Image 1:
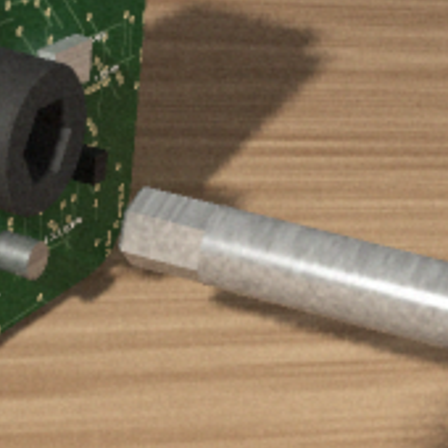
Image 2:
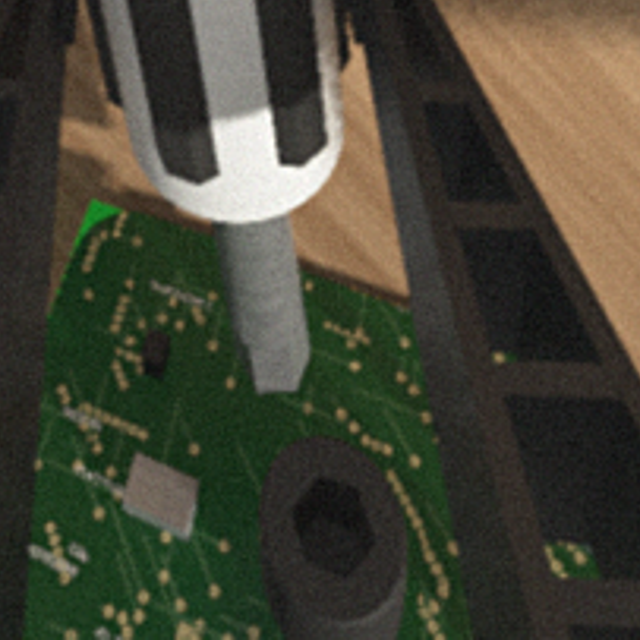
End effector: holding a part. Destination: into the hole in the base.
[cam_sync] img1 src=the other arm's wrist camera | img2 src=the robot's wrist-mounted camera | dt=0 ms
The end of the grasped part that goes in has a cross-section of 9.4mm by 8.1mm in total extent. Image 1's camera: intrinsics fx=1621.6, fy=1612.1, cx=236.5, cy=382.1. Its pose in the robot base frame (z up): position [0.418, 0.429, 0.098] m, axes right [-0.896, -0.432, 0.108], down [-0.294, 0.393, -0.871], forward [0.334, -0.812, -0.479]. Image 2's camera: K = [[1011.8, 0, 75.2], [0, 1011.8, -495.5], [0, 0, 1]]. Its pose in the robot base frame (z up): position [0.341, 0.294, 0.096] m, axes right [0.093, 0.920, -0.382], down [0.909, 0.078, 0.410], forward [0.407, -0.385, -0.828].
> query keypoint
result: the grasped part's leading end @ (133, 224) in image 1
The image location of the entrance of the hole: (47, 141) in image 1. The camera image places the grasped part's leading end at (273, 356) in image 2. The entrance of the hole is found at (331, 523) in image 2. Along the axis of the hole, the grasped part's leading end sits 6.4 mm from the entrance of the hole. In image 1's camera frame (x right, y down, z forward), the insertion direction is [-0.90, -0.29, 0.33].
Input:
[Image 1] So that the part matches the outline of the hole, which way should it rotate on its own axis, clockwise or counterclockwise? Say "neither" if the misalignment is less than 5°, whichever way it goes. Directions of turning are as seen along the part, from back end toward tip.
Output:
Clockwise

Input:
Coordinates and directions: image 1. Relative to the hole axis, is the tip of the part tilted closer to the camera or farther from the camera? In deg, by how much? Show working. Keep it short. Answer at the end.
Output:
If it were straight, the part would be seen about 65° from end-on
It's seen about 70° from end-on
Its back end leans 70 - 65 = 5° farther from the camera, so its tip points closer to the camera
Final answer: 5° closer

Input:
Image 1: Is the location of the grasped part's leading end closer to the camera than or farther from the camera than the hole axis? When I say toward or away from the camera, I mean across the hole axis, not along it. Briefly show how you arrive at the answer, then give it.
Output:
Image 1: tip at (133, 224), hole at (47, 141)
Image 2: tip at (273, 356), hole at (331, 523)
Let g be the gap along the axis, d the offset away from image 1's camera, and s the offset downward in image 1
s ≈ 6.2 mm
In image 1 it looks 11.9 mm out along the axis: 0.88 g + 0.47 d - 0.01 s = 11.9
In image 2 it looks -7.7 mm across the axis (right is positive): -0.84 d + 0.55 s = -7.7
Solving: g = 6.5 mm, d = 13.2 mm
Final answer: Farther

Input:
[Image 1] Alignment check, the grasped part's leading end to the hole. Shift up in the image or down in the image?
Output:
Up

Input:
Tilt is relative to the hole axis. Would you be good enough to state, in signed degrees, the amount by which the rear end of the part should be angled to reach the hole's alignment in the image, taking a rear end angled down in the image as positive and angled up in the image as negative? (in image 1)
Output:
+2°

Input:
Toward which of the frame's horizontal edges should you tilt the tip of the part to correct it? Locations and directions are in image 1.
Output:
Toward the top edge
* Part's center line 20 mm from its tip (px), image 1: (296, 266)
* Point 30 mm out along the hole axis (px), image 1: (299, 213)
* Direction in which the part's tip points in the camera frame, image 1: [-0.93, -0.26, 0.26]
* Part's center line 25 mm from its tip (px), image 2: (253, 231)
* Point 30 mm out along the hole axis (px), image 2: (334, 383)
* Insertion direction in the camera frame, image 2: [0.09, 0.91, 0.41]
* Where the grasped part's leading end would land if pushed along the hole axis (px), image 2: (274, 384)
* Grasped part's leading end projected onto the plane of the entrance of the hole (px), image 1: (85, 210)
